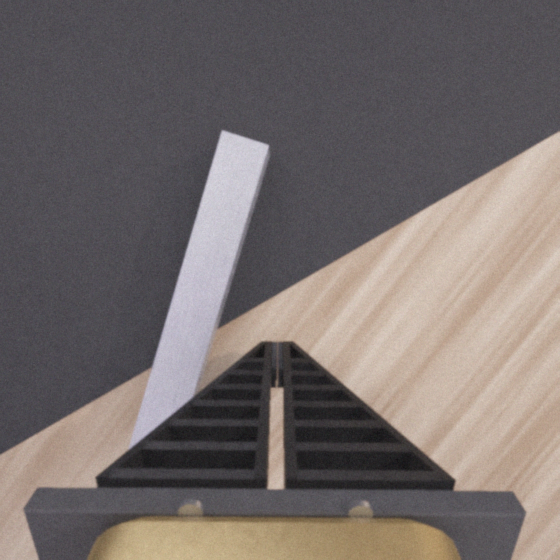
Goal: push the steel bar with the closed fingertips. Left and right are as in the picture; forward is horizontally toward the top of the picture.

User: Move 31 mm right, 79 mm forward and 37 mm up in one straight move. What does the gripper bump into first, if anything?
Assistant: Nothing

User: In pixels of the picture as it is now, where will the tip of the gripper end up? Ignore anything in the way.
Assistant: (381, 116)

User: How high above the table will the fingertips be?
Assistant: 44 mm

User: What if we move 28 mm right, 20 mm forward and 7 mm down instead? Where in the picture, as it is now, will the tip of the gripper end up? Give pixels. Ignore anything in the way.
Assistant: (344, 298)
